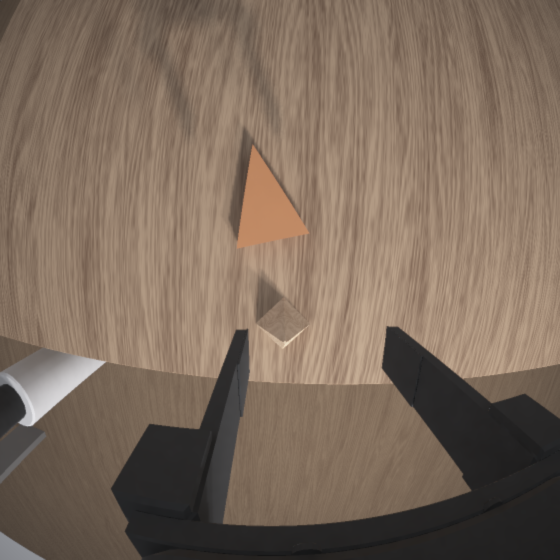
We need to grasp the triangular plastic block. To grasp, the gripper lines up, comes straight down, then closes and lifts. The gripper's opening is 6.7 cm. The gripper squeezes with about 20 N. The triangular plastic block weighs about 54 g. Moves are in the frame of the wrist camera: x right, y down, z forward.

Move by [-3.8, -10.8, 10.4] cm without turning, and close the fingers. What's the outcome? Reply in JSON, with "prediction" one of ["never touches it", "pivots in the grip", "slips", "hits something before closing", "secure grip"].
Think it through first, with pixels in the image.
Open fingertips: [218, 194] and [296, 193]
Their height above the table: 1.4 cm
Way in: clear.
The fingers overlap it by 0.9 cm from their tips.
Width at the pads: 3.9 cm
Once gripped, the pads press on it about 20° from head-on.
Weight: about 54 g
Center of mass: [266, 208], 1.3 cm horizontally from the middle of where it's gripped
The pads can hold that.
Answer: {"prediction": "secure grip"}
